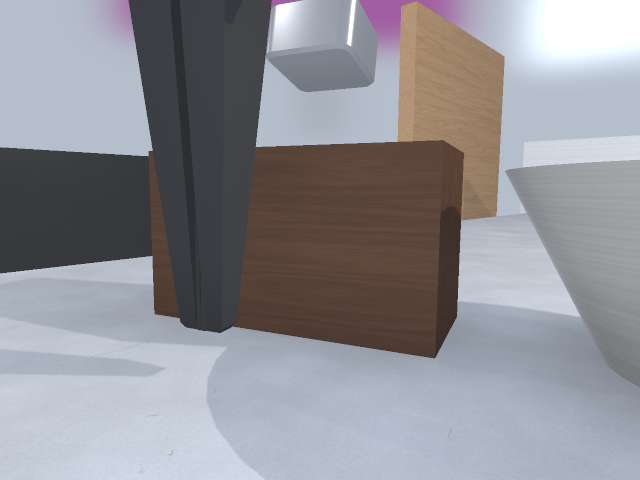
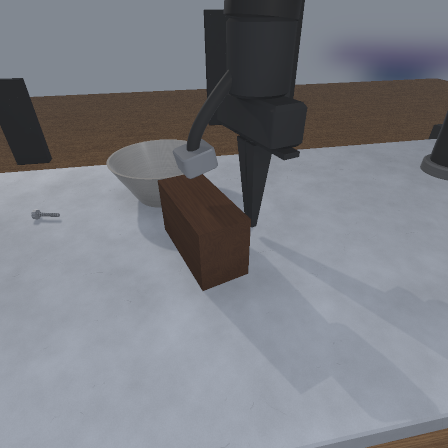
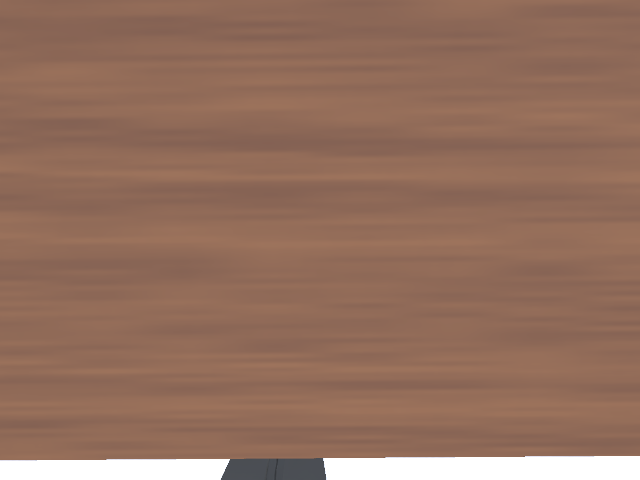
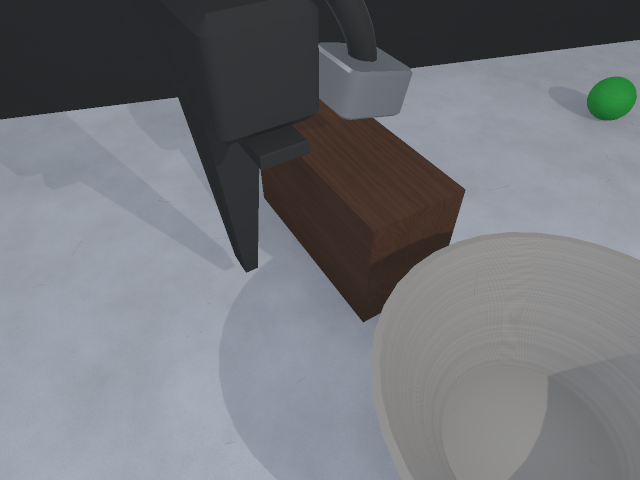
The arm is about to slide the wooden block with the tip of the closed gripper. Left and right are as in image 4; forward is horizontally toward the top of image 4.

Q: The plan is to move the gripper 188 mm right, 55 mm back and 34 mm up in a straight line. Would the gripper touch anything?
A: Yes.
